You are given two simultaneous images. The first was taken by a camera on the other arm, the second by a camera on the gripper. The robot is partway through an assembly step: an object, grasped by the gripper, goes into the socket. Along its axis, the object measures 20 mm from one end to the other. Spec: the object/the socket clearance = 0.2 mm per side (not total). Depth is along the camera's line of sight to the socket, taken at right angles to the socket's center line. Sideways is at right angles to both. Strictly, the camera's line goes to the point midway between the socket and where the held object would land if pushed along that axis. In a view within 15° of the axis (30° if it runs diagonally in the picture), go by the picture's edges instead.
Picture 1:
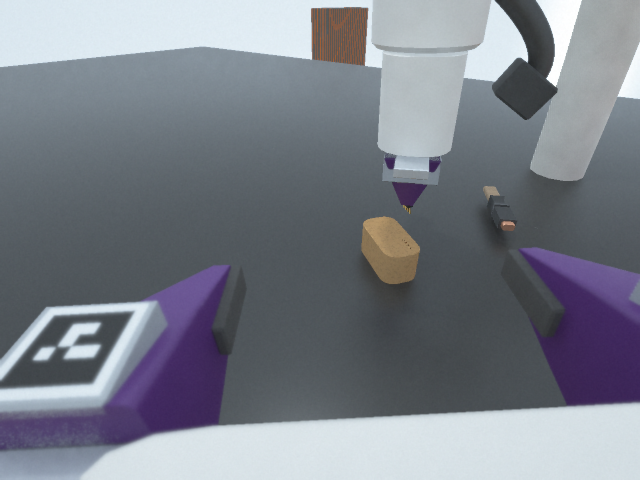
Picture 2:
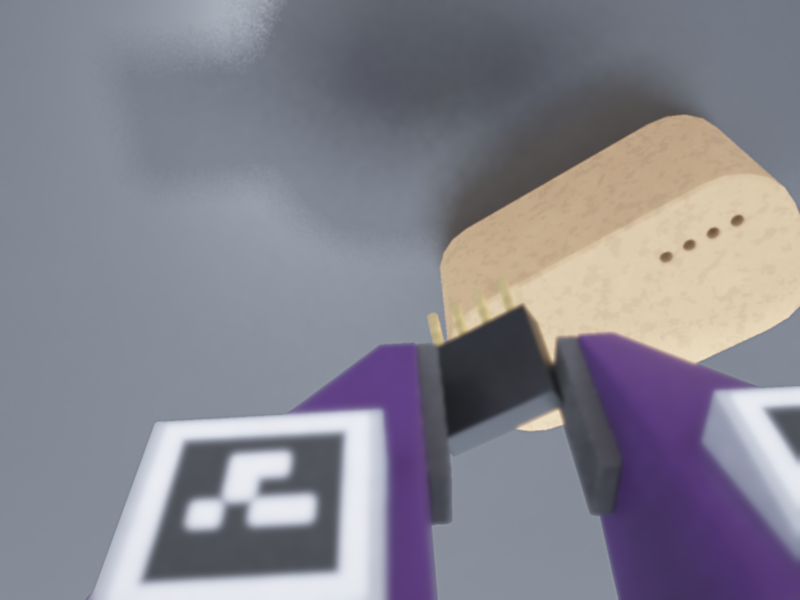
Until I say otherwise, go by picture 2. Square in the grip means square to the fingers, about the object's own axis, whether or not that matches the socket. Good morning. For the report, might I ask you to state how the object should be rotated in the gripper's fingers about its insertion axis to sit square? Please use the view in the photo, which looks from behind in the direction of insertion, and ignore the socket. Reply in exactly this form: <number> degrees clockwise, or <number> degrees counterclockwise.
29 degrees clockwise
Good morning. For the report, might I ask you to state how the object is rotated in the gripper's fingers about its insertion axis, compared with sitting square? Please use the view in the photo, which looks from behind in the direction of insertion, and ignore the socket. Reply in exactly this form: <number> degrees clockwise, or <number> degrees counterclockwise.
29 degrees counterclockwise
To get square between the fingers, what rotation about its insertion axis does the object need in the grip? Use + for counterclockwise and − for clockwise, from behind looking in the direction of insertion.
-29°
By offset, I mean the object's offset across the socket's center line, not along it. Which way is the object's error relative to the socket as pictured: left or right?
Left
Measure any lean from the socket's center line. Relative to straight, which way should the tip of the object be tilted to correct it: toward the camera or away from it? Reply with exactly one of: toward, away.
away
